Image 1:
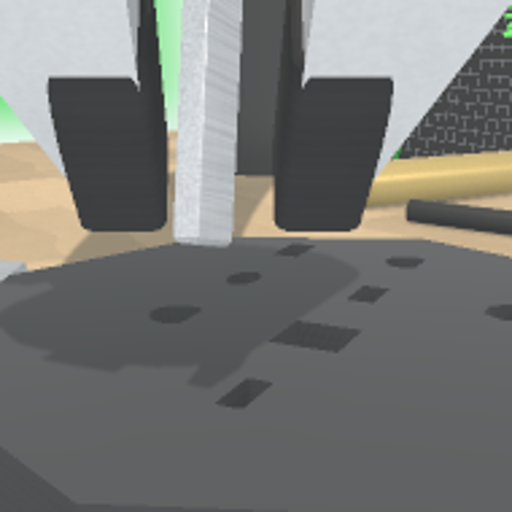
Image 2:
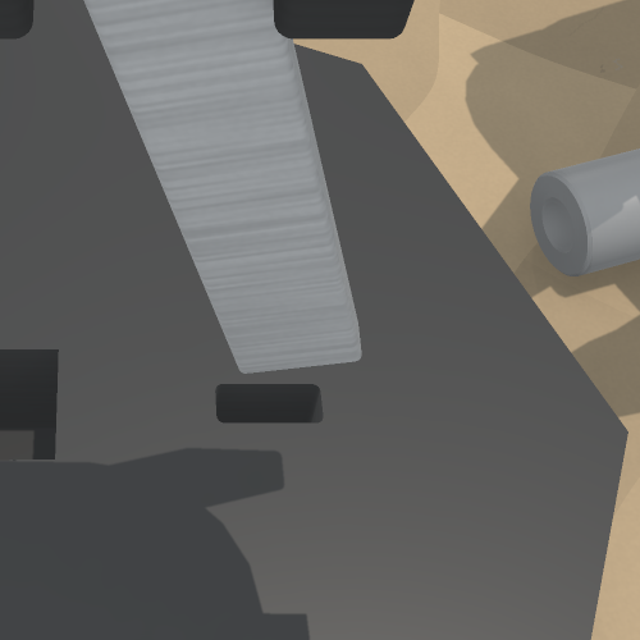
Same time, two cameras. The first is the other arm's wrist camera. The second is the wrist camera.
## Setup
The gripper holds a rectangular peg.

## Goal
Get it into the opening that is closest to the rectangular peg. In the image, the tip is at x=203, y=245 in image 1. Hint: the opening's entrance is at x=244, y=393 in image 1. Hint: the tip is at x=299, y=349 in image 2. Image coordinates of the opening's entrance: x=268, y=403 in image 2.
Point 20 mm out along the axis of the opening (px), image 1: x=244, y=293
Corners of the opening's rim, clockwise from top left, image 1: x=213, y=403, x=247, y=377, x=274, y=382, x=242, y=409
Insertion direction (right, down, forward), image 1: [0.01, 0.95, 0.32]
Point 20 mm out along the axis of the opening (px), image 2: x=286, y=323
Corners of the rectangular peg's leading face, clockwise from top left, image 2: x=246, y=340, x=351, y=328, x=354, y=358, x=247, y=369
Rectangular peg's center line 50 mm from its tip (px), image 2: x=214, y=85
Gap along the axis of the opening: 28.2 mm
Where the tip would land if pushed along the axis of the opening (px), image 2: x=273, y=462
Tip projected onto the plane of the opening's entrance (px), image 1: x=205, y=385
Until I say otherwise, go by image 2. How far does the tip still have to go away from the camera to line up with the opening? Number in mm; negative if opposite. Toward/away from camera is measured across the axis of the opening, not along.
8.4
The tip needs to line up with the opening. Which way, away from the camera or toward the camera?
Away
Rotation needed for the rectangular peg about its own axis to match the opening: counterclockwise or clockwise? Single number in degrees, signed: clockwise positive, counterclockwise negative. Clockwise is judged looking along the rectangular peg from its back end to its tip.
-1
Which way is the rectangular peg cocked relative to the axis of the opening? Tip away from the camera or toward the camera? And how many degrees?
Away, 9°
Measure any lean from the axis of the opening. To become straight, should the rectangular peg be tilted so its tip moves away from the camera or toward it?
It should be tilted so its tip moves toward the camera.
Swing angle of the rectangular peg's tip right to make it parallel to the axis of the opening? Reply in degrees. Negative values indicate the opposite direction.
-14
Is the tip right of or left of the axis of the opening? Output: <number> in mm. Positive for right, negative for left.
2.2
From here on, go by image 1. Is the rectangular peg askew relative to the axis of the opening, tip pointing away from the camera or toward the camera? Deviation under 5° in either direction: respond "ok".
Toward
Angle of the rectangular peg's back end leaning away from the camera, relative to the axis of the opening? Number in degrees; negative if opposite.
16
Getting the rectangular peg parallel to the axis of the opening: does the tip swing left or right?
Right
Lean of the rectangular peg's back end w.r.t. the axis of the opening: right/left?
Right
